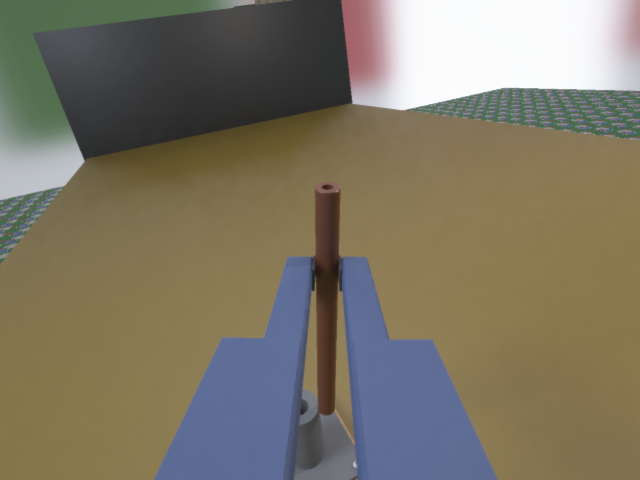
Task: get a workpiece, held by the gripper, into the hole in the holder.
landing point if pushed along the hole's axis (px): [326, 411]
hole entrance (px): [299, 406]
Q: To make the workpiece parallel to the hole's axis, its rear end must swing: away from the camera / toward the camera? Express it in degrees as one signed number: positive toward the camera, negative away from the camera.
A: 0
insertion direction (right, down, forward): [0.08, 0.83, 0.56]
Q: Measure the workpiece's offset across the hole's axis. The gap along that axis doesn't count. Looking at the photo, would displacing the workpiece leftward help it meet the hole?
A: Yes
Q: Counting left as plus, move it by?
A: 15.6 mm
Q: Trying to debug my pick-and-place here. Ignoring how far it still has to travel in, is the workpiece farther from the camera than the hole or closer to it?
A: Closer
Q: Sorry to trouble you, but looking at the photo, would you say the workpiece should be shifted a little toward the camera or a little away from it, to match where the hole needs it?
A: away
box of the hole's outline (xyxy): [289, 398, 308, 414]
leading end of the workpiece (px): [326, 407]
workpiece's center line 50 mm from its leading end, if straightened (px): [319, 349]
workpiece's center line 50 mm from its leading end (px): [326, 347]
